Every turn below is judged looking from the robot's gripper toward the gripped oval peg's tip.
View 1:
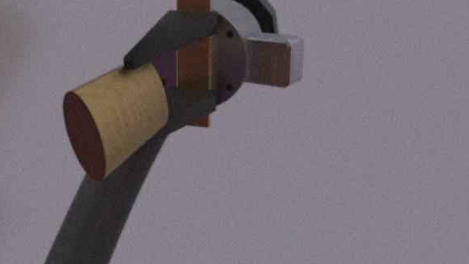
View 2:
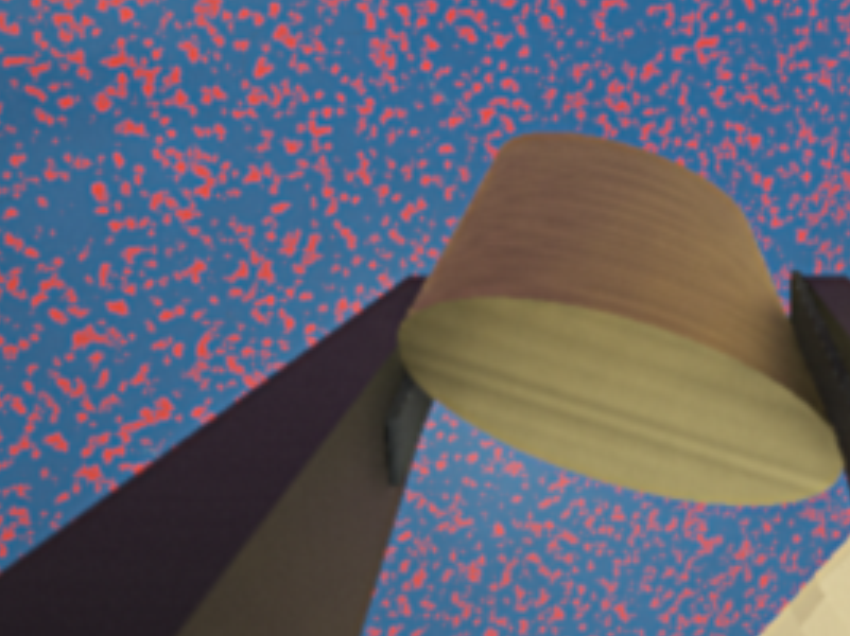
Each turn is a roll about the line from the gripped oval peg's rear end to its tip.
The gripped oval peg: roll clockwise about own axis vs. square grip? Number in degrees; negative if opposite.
19
